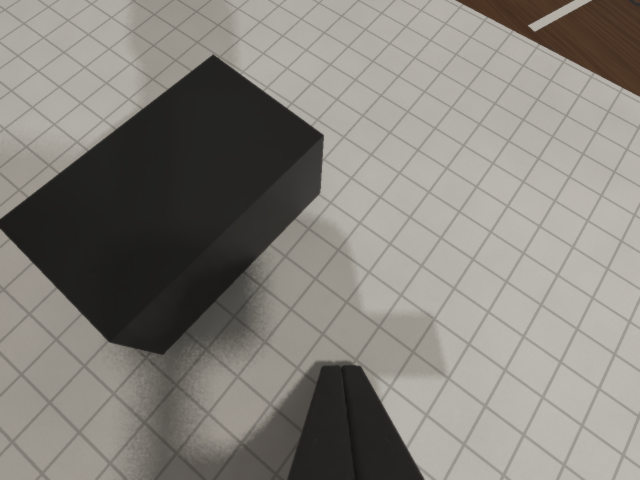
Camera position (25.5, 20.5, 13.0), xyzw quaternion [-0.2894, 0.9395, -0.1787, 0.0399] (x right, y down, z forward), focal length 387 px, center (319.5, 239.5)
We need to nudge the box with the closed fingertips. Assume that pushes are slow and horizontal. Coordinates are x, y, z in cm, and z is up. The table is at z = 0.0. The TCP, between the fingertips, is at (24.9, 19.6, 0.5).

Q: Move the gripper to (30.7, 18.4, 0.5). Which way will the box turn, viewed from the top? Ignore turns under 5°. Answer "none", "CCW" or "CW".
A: none

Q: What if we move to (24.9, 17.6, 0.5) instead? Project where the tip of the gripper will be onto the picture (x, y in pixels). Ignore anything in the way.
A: (375, 318)
